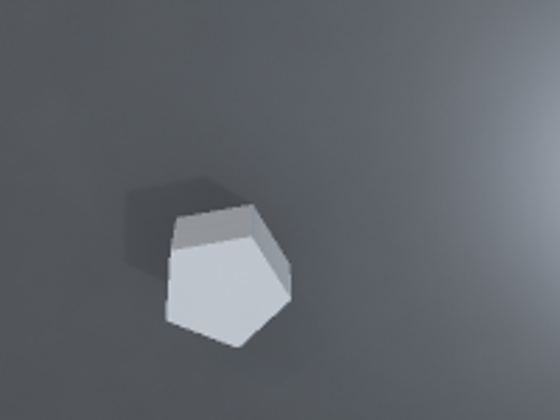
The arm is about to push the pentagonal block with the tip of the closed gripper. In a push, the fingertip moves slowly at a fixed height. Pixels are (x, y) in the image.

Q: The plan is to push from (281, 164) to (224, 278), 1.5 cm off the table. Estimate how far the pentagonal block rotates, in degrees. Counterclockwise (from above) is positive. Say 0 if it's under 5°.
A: 0
